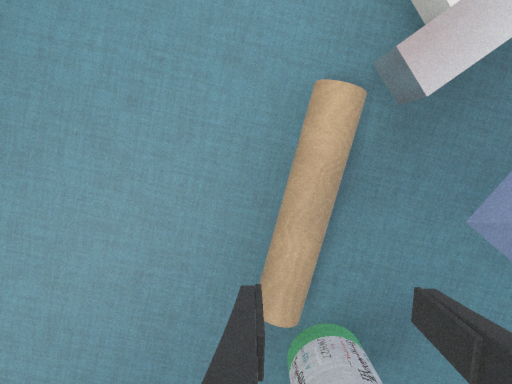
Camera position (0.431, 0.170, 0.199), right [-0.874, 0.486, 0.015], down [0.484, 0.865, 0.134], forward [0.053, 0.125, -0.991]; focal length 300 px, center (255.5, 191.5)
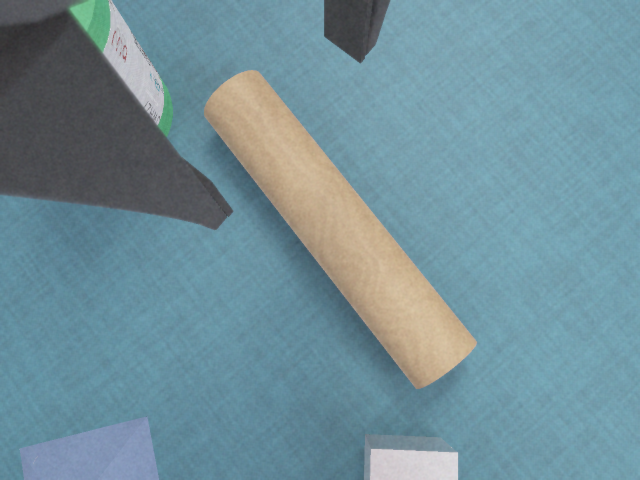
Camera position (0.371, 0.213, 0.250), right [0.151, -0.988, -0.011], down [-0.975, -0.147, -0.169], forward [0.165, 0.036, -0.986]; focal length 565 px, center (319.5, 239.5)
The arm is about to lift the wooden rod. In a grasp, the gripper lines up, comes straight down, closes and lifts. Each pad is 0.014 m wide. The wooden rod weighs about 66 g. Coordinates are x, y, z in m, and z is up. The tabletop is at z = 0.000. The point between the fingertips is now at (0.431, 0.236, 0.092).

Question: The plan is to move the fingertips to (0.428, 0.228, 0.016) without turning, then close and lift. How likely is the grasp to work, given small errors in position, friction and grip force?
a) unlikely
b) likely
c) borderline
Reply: c
